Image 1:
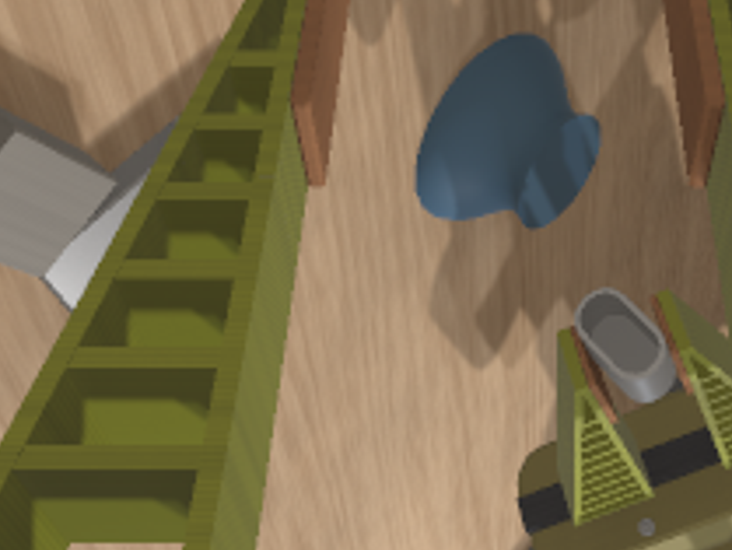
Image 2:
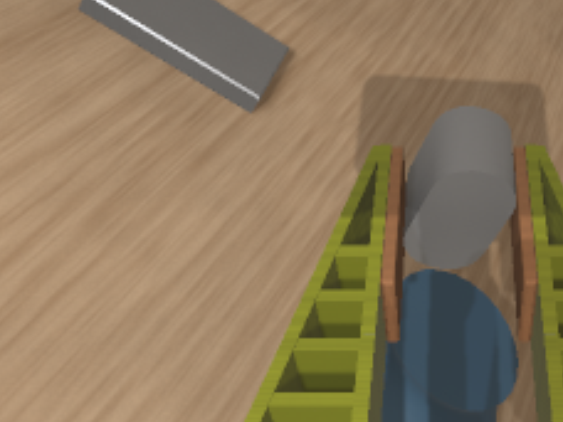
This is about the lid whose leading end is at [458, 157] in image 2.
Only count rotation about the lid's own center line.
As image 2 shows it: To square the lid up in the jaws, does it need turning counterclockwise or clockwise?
counterclockwise
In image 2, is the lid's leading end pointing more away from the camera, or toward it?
away
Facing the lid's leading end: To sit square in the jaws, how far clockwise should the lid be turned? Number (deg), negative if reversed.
24
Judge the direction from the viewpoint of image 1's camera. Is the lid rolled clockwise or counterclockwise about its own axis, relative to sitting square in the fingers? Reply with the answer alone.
counterclockwise
